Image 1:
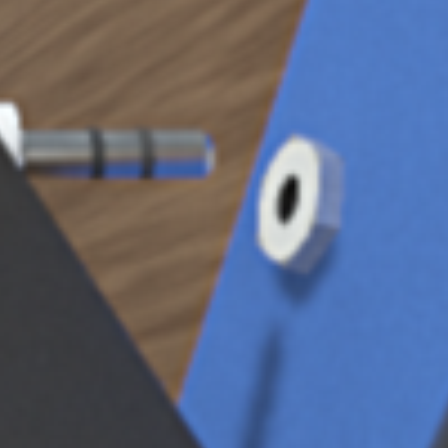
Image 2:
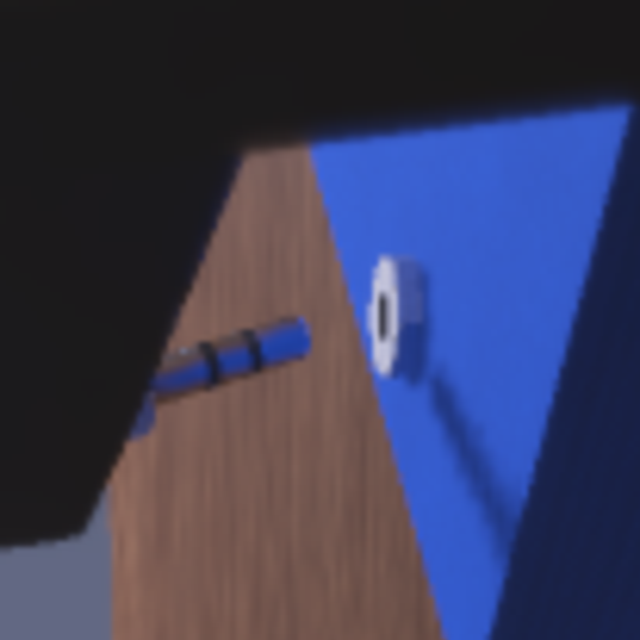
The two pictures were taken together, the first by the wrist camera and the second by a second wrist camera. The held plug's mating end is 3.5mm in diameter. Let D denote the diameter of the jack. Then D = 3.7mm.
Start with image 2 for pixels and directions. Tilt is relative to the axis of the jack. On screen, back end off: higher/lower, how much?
Lower, 13°
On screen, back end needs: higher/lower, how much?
Higher, 13°
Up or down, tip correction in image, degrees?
Down 13°
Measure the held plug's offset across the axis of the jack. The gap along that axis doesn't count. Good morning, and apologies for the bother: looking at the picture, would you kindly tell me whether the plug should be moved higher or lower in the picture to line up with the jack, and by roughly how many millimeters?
Higher, by 1 mm
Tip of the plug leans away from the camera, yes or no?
Yes
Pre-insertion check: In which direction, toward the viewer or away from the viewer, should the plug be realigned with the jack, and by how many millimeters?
Toward the viewer, 2 mm
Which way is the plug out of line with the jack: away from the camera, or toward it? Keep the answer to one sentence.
It is out of line away from the camera.
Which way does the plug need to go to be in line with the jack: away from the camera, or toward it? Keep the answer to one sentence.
It needs to go toward the camera.
